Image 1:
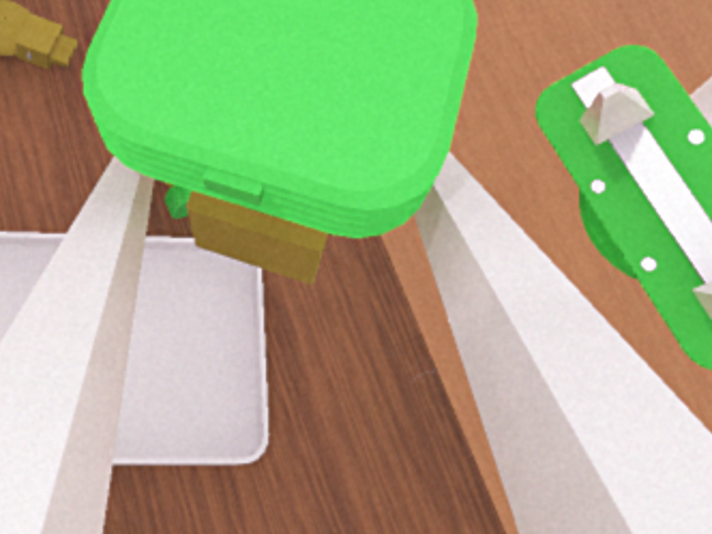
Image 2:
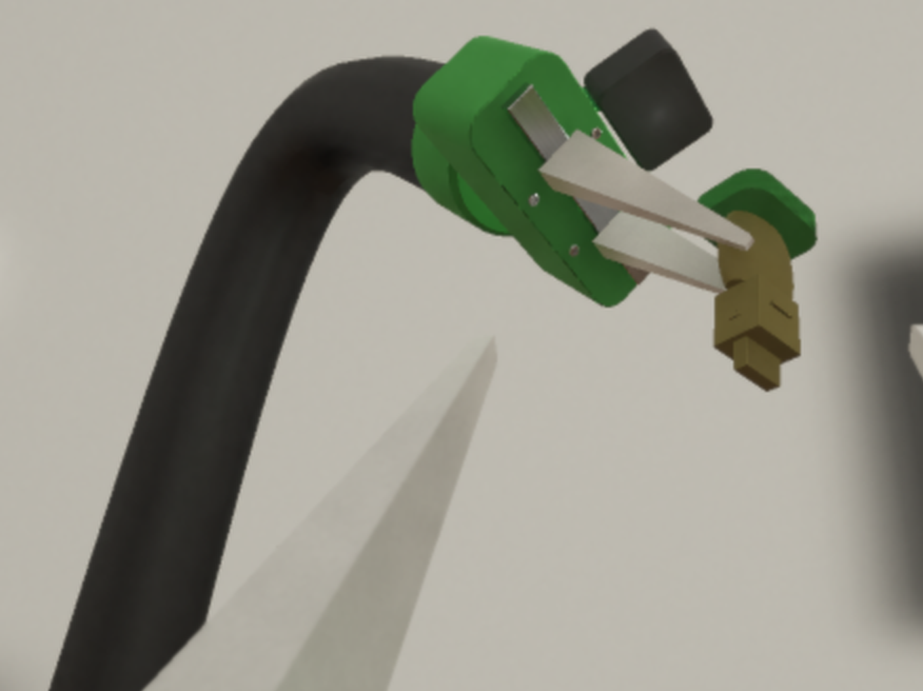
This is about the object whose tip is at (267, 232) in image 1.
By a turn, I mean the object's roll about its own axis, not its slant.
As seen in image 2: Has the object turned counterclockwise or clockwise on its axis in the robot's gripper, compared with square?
Counterclockwise
